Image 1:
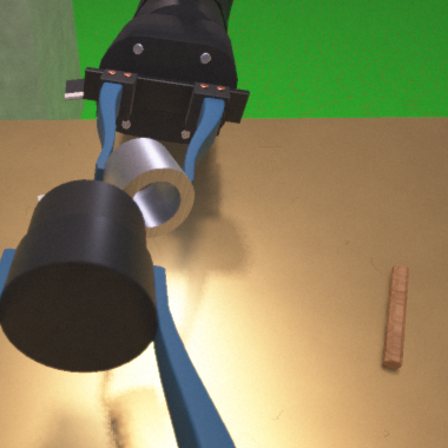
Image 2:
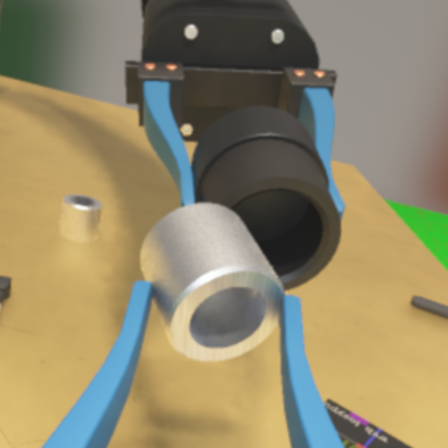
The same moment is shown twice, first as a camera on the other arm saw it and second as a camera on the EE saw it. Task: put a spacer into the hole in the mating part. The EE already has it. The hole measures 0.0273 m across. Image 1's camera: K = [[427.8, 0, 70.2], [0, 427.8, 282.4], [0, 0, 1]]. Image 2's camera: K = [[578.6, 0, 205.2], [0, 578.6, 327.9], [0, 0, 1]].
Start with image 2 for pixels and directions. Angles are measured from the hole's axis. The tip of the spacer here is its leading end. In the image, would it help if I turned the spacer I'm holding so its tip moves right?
Yes
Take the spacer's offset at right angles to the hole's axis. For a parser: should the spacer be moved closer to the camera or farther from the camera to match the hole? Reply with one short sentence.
It should be moved farther from the camera.
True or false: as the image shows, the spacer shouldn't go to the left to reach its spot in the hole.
True
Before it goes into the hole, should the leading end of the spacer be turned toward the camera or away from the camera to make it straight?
away
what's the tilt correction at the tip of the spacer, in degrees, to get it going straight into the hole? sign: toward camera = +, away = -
-4°
